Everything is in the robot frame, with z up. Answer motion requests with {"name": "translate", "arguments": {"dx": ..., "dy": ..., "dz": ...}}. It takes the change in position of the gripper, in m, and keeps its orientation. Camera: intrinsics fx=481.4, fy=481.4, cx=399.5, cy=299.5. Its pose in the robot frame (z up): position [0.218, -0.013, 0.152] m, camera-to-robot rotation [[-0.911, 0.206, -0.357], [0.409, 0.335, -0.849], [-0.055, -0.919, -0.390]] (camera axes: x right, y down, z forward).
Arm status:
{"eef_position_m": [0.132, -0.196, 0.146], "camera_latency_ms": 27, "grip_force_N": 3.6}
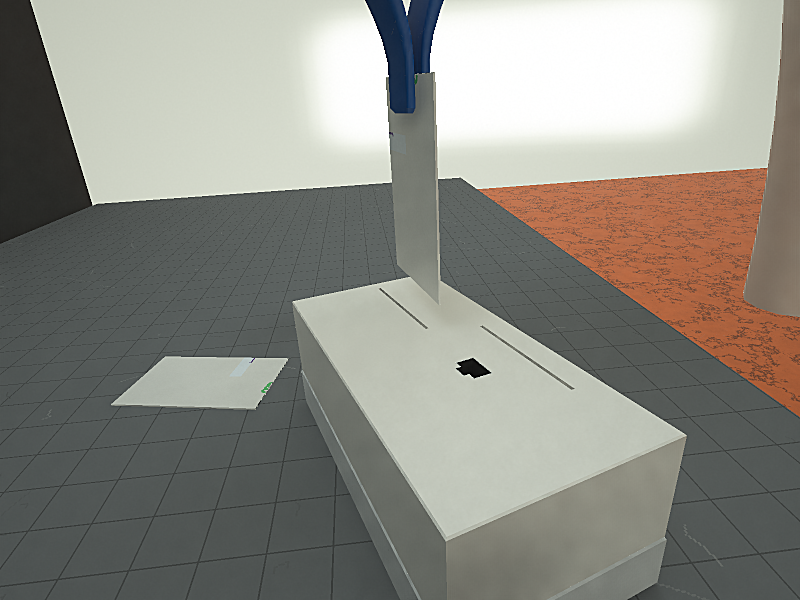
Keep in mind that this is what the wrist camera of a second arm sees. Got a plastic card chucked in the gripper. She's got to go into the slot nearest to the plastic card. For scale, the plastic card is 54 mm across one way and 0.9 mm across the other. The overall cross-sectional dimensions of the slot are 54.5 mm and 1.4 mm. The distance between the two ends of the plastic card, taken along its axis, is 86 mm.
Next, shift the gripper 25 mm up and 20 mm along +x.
{"name": "translate", "arguments": {"dx": 0.020, "dy": 0.000, "dz": 0.025}}
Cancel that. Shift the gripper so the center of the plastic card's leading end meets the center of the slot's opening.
{"name": "translate", "arguments": {"dx": 0.006, "dy": -0.006, "dz": -0.013}}
